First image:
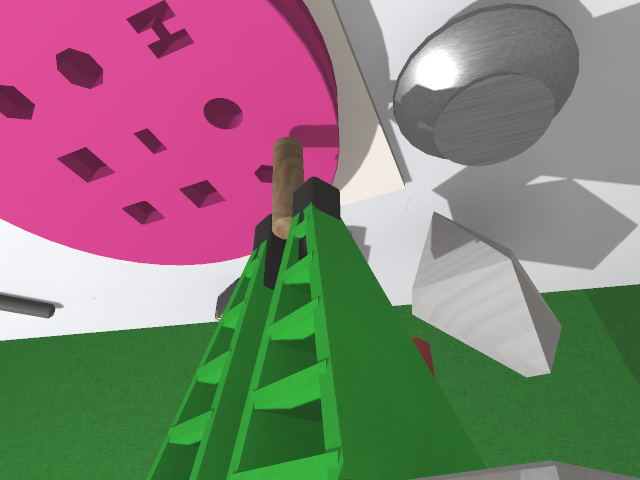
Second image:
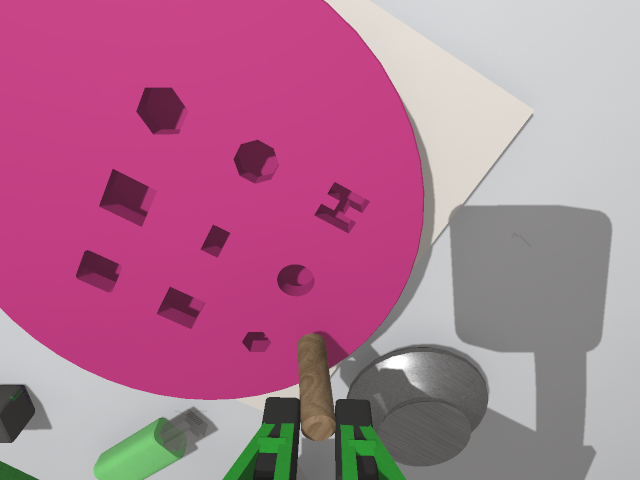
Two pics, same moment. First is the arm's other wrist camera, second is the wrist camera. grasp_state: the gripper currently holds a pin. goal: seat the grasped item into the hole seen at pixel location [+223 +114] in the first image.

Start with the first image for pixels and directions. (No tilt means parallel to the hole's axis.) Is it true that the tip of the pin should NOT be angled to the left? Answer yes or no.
yes
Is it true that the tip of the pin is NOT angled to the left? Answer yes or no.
no
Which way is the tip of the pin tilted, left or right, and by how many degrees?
Left, 2 degrees
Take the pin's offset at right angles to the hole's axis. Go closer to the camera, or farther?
Closer.
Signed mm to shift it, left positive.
19.2 mm
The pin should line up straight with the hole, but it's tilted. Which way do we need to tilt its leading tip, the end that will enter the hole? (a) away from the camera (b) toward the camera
b
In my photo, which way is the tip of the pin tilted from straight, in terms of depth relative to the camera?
Away from the camera
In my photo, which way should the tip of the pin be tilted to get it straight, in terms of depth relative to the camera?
Toward the camera
